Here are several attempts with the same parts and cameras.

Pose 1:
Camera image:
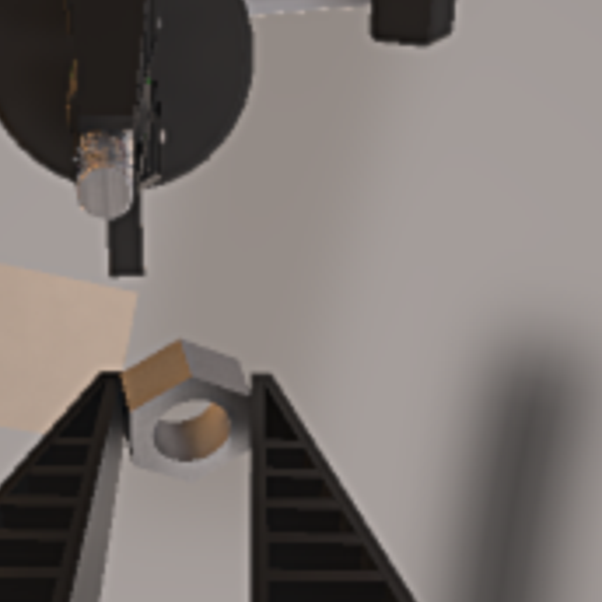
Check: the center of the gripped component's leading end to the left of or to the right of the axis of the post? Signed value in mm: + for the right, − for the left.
13
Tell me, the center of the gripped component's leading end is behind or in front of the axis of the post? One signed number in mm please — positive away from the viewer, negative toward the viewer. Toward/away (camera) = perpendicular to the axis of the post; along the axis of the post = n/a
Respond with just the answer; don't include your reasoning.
5
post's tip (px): (104, 193)
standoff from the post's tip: 68 mm

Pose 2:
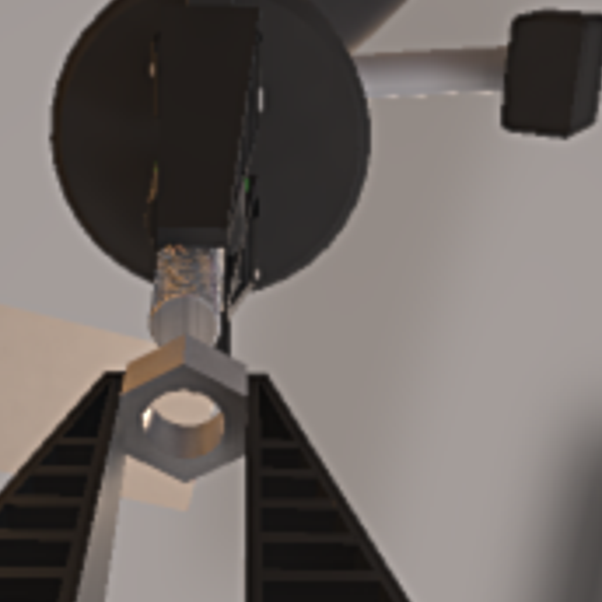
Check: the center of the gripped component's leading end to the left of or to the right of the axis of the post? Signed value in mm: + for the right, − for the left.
2
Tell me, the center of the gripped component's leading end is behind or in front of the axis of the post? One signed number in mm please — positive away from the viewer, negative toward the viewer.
10
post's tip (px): (184, 327)
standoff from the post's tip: 5 mm

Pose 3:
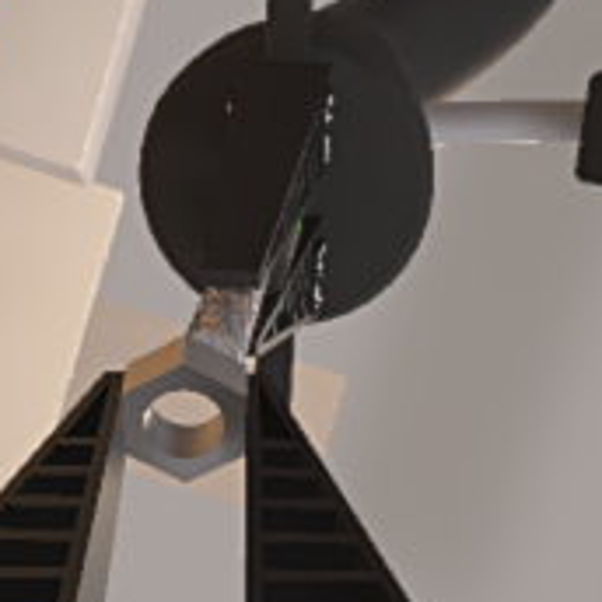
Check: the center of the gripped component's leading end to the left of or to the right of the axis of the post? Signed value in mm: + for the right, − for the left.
-2
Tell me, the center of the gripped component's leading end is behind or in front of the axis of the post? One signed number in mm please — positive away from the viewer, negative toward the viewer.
-5
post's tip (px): (210, 359)
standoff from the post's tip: 22 mm

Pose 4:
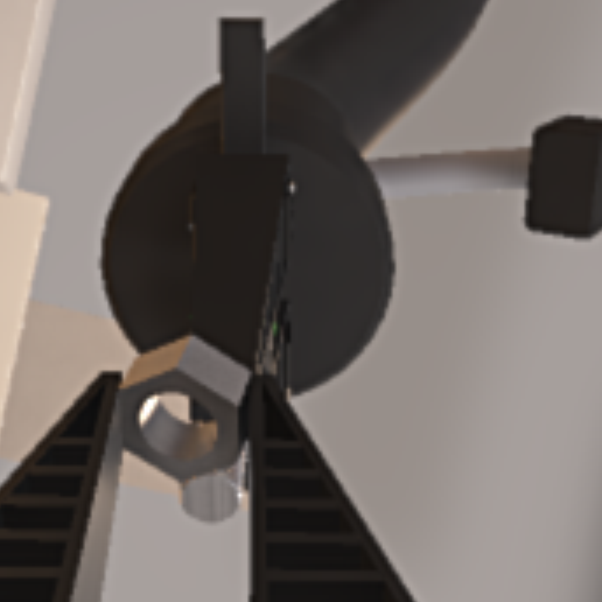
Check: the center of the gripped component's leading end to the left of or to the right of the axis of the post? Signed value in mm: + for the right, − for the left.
-6
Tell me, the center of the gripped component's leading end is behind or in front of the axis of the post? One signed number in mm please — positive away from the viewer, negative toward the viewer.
-29
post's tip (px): (210, 499)
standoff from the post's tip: 10 mm

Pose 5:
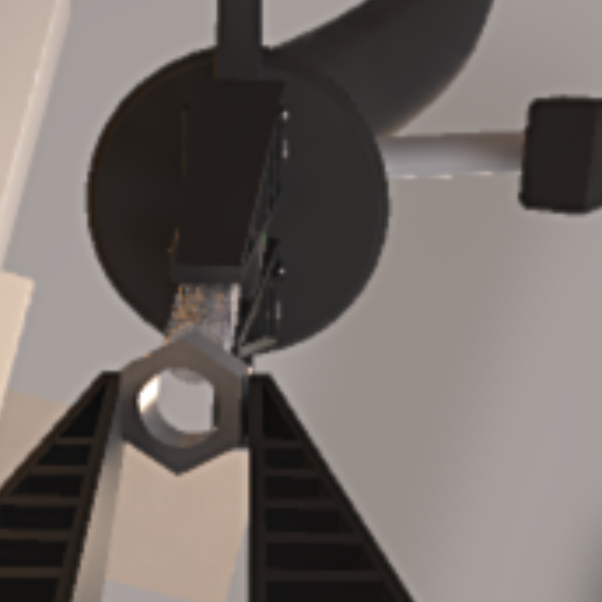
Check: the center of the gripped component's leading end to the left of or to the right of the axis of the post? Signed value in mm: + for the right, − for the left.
1
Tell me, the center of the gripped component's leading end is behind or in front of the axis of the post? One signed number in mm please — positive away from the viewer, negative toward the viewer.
2
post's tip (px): (195, 354)
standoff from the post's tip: 11 mm

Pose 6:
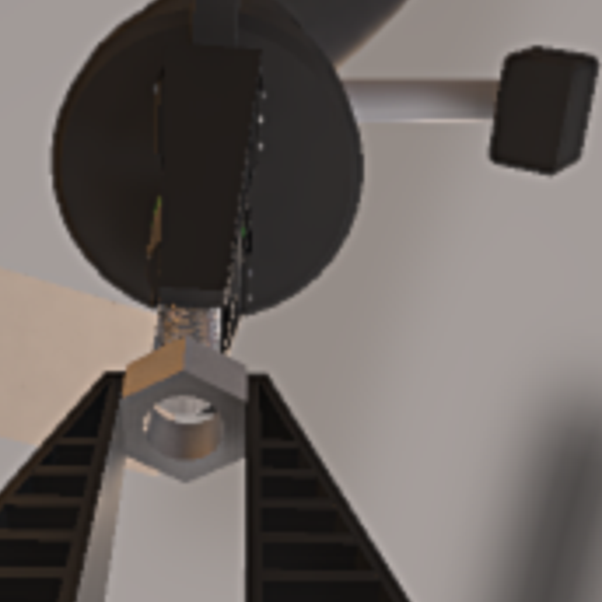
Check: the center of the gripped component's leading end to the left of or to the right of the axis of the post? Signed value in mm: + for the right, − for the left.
1
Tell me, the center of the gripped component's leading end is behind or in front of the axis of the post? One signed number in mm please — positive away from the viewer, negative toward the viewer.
-4
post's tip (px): (182, 388)
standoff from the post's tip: 8 mm
